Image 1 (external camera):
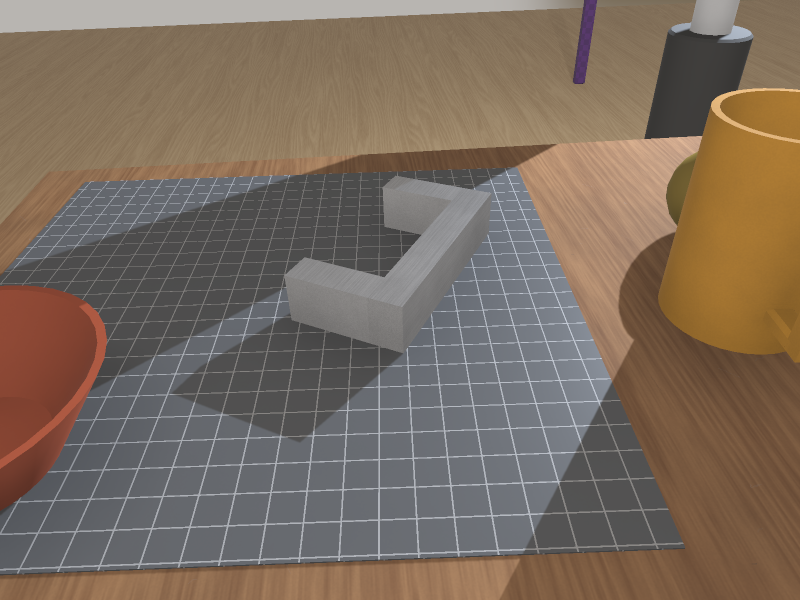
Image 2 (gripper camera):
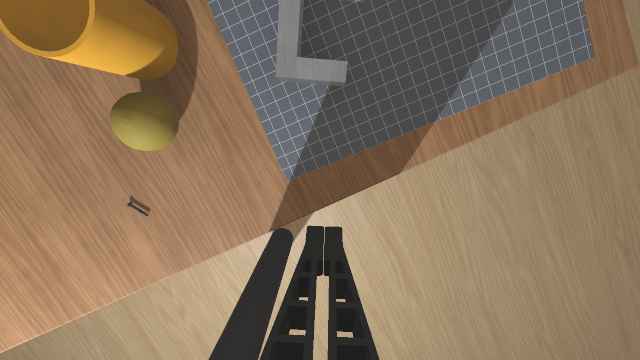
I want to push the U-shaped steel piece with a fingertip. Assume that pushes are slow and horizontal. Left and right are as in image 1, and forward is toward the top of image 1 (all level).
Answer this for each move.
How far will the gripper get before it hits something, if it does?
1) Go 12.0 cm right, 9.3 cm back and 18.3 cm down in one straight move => About 22.1 cm
